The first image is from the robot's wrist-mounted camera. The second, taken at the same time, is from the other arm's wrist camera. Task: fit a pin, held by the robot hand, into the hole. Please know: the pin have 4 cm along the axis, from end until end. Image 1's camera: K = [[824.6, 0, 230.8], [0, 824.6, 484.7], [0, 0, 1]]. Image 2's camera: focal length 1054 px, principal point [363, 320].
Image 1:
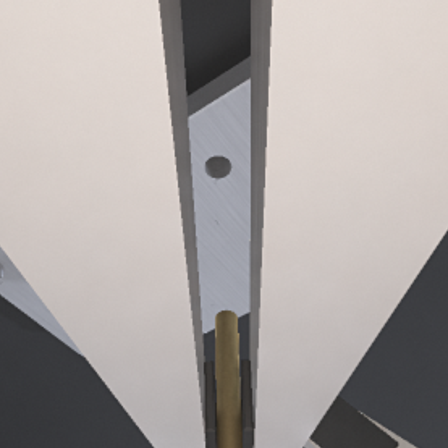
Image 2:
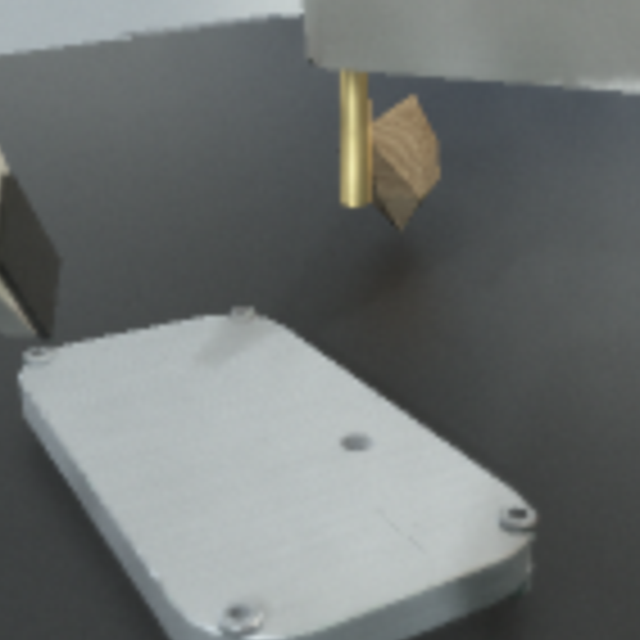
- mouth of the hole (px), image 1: [218, 167]
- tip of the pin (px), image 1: [226, 317]
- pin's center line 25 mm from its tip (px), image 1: [229, 432]
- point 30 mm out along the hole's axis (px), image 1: [221, 274]
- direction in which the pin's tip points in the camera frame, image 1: [-0.02, -0.87, 0.50]
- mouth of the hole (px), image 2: [357, 442]
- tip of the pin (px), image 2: [355, 202]
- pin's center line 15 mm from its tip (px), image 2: [354, 100]
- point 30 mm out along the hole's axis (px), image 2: [356, 268]
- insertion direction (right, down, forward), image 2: [0.00, 0.93, 0.38]
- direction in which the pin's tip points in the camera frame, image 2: [0.00, 0.93, 0.37]
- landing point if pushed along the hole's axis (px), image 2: [356, 444]
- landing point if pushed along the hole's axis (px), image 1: [221, 167]
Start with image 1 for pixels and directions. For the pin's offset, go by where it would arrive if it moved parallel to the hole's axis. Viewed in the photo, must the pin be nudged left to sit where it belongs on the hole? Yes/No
Yes
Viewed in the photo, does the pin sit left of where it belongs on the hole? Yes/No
No
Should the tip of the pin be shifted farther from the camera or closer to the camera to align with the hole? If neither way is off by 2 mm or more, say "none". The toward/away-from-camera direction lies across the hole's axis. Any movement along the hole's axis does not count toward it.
none
